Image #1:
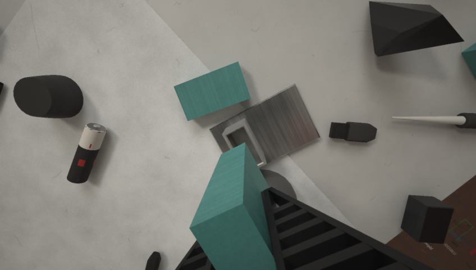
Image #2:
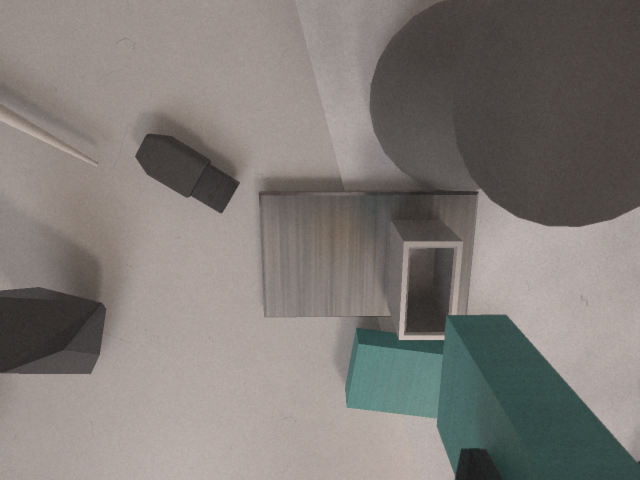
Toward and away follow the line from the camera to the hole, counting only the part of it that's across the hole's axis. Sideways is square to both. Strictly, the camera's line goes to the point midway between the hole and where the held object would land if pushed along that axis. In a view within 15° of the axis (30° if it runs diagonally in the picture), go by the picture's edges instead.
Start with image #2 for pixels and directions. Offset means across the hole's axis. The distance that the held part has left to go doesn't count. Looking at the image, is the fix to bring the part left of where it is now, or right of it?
The fix is to bring it right.

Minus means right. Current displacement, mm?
1 mm

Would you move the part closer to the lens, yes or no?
No
